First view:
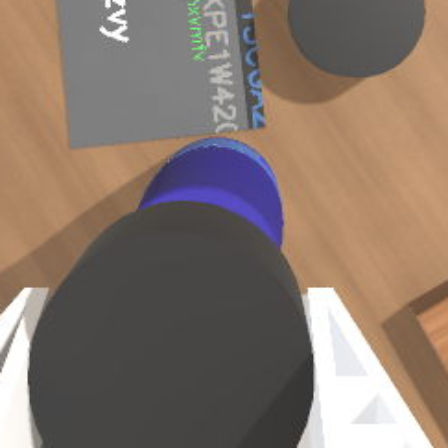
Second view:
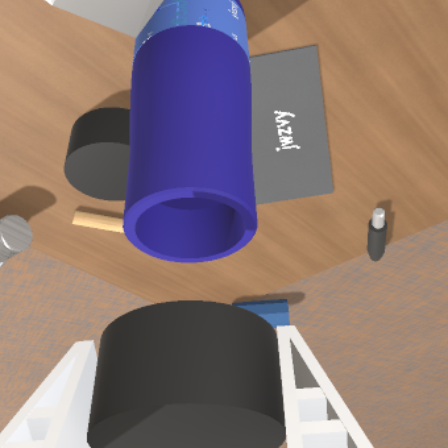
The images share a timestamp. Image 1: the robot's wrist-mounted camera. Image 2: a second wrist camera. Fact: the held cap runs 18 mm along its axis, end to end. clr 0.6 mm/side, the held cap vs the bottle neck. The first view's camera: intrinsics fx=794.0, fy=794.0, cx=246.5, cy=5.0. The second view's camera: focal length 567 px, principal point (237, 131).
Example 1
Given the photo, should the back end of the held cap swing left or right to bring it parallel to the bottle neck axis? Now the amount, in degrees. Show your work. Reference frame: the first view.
Leading end at (183, 322)
10 mm back along its center line: (176, 350)
If it were straight, that would be at (176, 346)
The difference has a component of 0.7 px right
At about 7.66 px/mm, that's 0.7 / 7.66 = 0.1 mm
Its back end leans asin(0.1 / 10) = 1° that way, so its leading end points left
Final answer: Left, 1°
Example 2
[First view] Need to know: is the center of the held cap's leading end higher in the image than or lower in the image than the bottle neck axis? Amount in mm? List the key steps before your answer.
Leading end at (183, 322), bottle neck at (196, 274)
Gap along the axis ≈ 26.3 mm
Pushed straight on, it lands at (196, 274)
Its miss has a component of 0.4 px up in the image
Scale that way ≈ 5.81 px/mm
Offset = 0.4 / 5.81 = 0.1 mm
Final answer: Higher, 0.1 mm
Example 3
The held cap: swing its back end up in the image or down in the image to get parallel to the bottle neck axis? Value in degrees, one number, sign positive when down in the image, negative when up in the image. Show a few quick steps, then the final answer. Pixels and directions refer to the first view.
Leading end at (183, 322)
10 mm back along its center line: (176, 350)
If it were straight, that would be at (176, 346)
The difference has a component of 3.8 px down in the image
At about 7.9 px/mm, that's 3.8 / 7.9 = 0.5 mm
Its back end leans asin(0.5 / 10) = 3° that way, so its leading end points up in the image
Final answer: -3
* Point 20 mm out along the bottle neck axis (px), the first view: (186, 309)
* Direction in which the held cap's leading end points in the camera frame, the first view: [0.00, 0.03, 1.00]
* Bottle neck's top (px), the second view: (190, 230)
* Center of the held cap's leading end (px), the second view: (190, 343)
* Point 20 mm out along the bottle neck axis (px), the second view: (190, 313)
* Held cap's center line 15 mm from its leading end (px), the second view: (188, 424)
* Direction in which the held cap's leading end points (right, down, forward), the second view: [-0.04, -0.70, 0.71]
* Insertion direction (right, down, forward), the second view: [-0.05, -0.73, 0.68]
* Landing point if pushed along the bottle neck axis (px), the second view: (190, 230)
